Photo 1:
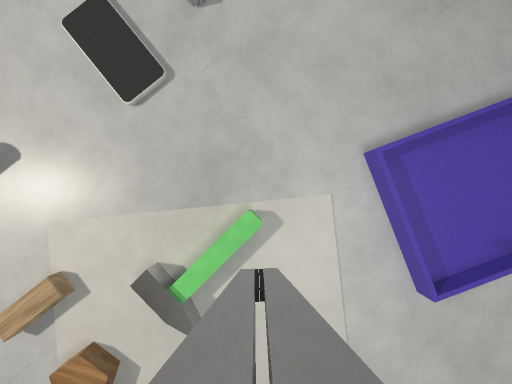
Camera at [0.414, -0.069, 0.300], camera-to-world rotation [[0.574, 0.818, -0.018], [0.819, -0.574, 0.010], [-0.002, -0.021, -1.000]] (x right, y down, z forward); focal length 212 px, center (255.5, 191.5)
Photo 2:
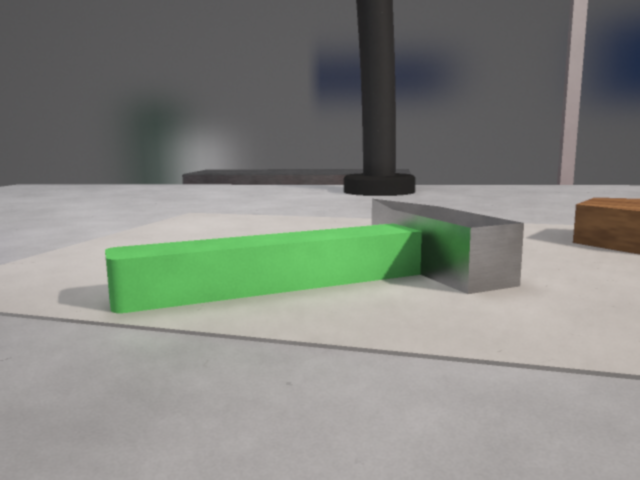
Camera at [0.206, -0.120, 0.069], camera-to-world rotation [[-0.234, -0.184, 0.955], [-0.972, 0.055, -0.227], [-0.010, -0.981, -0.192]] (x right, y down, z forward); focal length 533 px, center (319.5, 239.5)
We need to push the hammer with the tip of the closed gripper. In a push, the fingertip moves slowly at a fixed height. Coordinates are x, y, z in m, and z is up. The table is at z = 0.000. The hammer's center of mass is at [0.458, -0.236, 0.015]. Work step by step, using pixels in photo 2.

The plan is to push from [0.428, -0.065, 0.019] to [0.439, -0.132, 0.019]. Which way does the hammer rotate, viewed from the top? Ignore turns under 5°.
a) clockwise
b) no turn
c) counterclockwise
Center of mass: [423, 241]
Path: [52, 268] to [223, 252]
Looking along the push, its line passes 0.001 m right of the center of mass.
That leaves almost no lever to turn it.
Answer: b
